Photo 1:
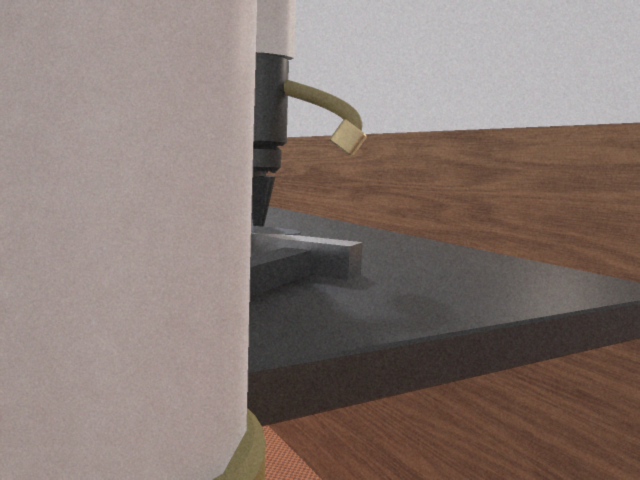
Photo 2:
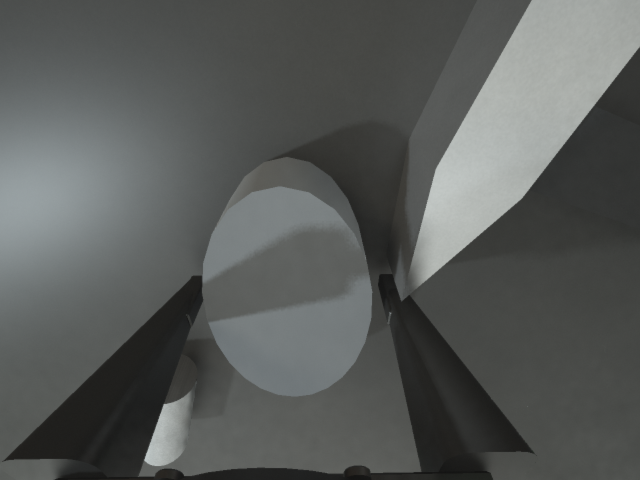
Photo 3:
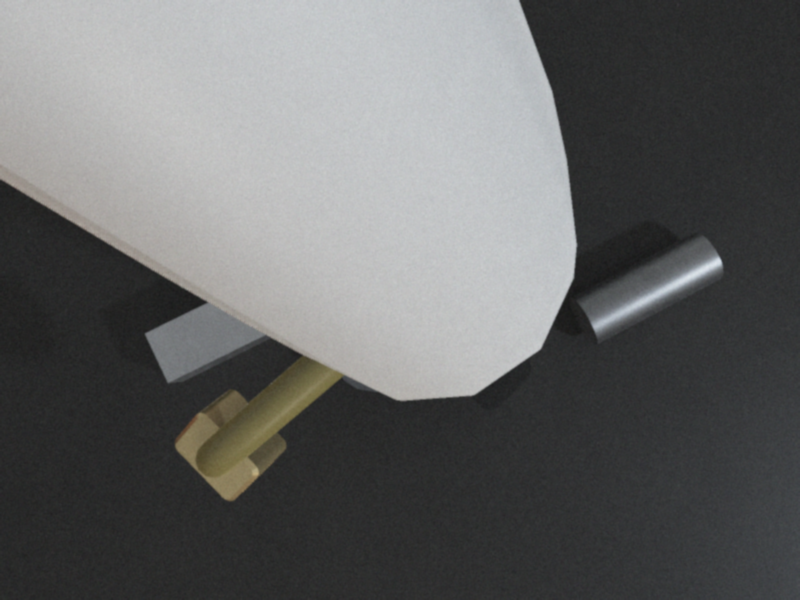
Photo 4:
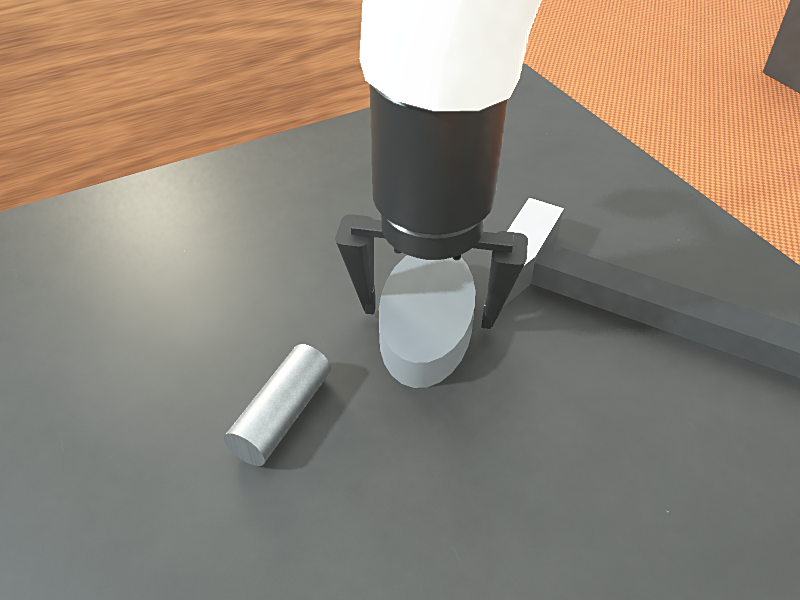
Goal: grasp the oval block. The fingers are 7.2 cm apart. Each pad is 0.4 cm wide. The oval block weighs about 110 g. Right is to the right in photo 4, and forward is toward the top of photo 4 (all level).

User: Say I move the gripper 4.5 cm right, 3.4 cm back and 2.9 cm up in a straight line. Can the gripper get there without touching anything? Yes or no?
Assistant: No
